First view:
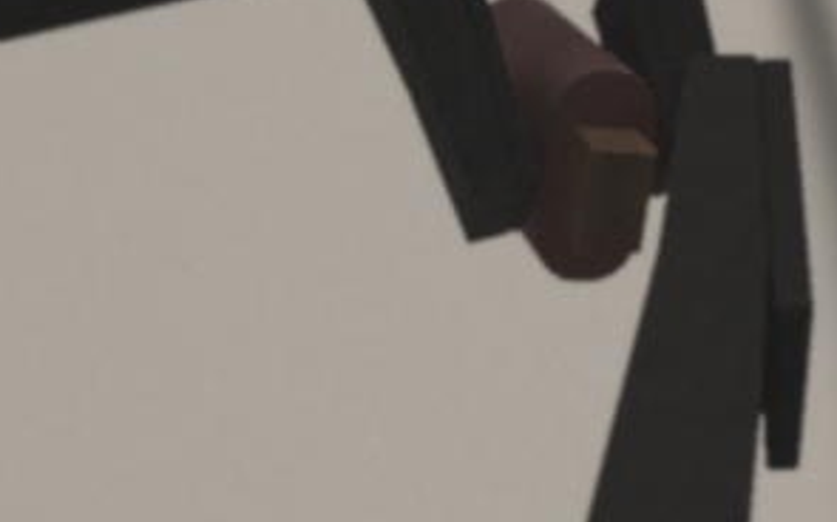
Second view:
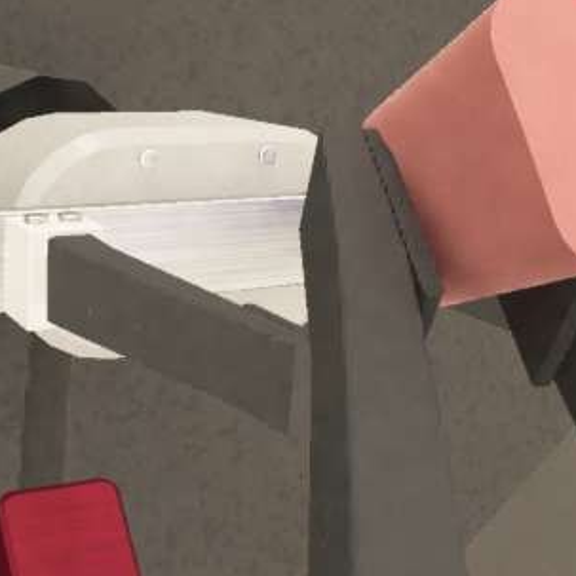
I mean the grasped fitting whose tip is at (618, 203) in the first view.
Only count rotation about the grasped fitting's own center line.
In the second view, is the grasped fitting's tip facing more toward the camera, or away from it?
Away
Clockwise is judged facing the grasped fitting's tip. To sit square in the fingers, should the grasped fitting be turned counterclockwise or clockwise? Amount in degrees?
Counterclockwise, 16.4 degrees
